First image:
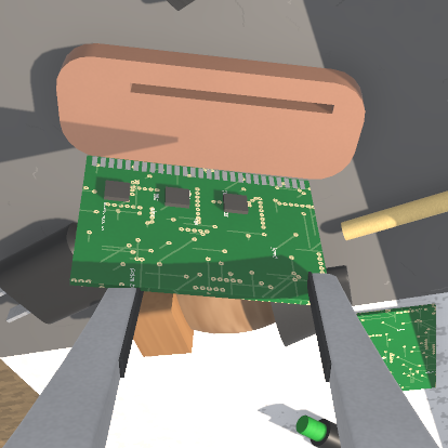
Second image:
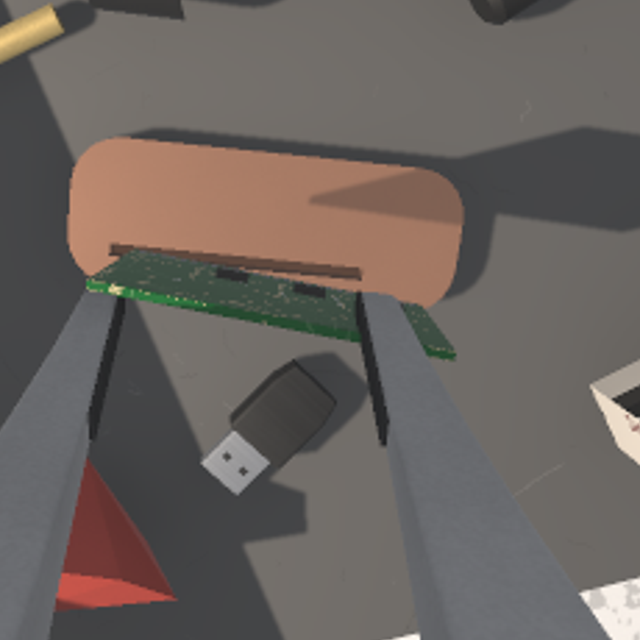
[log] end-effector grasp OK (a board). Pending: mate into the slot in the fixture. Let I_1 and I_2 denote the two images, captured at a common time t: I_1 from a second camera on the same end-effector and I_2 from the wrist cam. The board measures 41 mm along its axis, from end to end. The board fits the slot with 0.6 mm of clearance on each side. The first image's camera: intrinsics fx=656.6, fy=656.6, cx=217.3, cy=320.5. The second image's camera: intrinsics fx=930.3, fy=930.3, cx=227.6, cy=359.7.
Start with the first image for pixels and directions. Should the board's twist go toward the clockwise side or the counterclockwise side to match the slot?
counterclockwise

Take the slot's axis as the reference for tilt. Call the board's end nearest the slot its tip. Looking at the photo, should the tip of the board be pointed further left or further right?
It should be pointed further right.

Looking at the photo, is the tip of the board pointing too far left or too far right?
It's pointing too far left.

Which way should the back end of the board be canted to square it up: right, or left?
It should be canted left.

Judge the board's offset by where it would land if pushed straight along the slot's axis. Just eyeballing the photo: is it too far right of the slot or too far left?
It's too far left.

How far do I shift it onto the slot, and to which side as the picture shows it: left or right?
6.9 mm to the right

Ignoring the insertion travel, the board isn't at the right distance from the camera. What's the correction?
Bring it closer to the camera.

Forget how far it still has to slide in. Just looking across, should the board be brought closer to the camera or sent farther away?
closer

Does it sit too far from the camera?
Yes.

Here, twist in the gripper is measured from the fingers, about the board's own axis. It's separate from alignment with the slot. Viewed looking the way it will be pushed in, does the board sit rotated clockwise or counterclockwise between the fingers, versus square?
clockwise

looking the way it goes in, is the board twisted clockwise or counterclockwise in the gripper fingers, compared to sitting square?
clockwise
